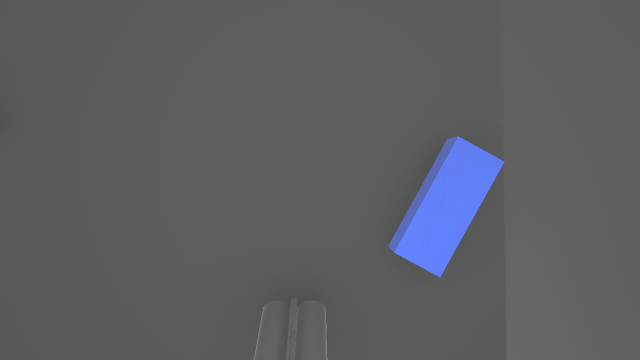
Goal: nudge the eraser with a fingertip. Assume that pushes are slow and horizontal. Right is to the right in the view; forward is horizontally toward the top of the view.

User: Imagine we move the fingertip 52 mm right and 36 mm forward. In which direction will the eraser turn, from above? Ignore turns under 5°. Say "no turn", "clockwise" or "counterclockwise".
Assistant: no turn
